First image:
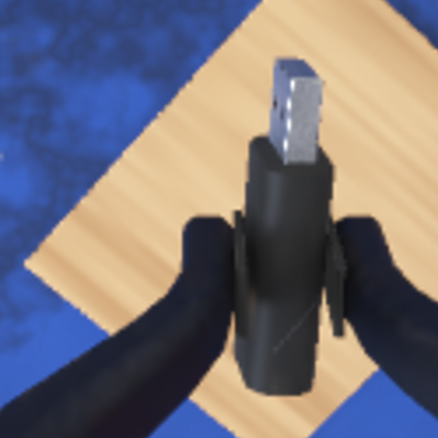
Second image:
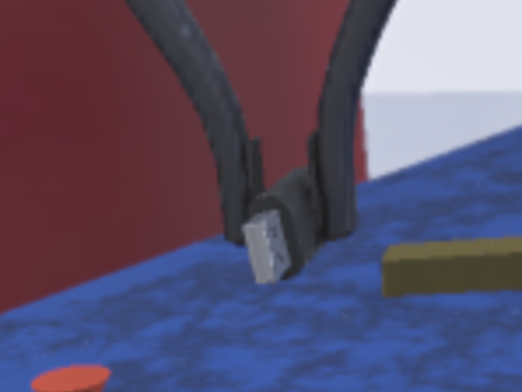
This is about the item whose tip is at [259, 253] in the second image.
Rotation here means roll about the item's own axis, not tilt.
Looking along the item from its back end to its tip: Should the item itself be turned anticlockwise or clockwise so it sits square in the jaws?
anticlockwise
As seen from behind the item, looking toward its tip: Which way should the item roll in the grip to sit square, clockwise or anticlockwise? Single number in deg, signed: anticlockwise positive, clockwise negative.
8
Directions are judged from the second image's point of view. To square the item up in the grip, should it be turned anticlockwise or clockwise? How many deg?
8° clockwise
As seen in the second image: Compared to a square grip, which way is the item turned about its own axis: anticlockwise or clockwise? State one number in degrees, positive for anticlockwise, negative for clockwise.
8
